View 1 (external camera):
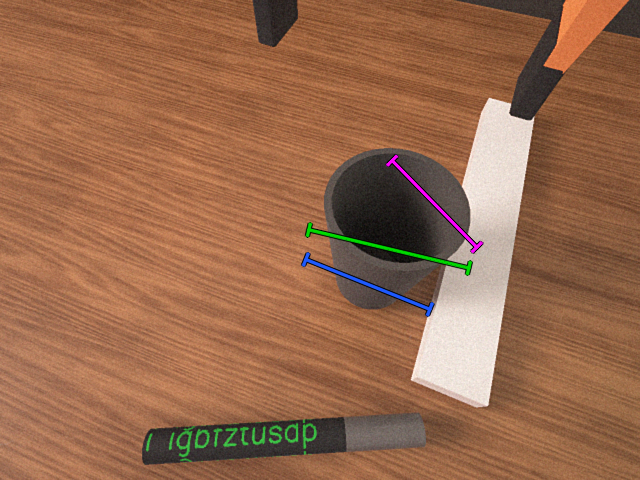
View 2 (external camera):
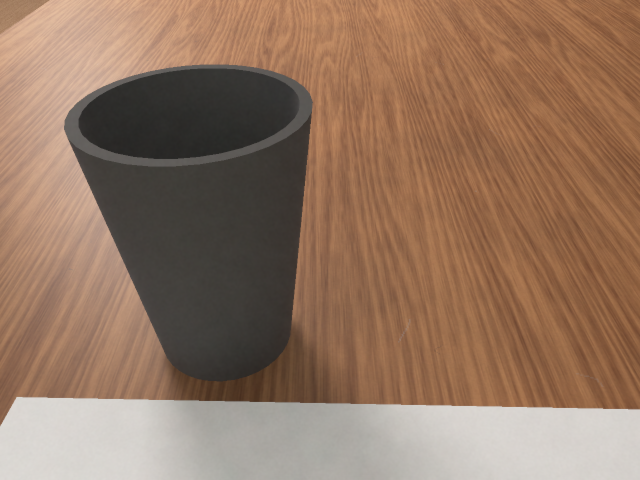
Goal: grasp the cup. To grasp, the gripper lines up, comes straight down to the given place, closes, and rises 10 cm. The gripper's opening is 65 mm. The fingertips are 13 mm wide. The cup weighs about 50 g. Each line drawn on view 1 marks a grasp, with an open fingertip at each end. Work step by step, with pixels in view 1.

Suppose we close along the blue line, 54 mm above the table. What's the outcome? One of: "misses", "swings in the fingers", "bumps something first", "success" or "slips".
Open fingertips: (305, 259) and (429, 309)
Way in: clear.
The fingers overlap it by 32 mm from their tips.
They meet a corner or a slope.
That's too steep for friction to hold.
Answer: slips
